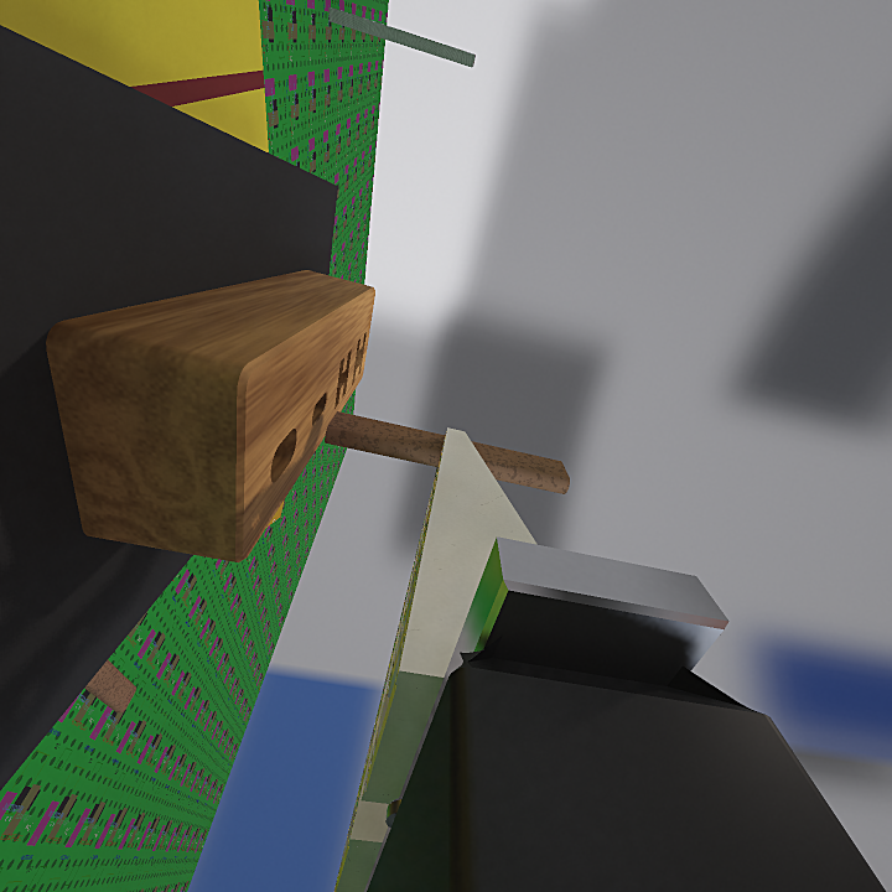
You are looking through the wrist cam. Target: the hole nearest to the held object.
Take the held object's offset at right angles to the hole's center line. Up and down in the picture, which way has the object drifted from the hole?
Down
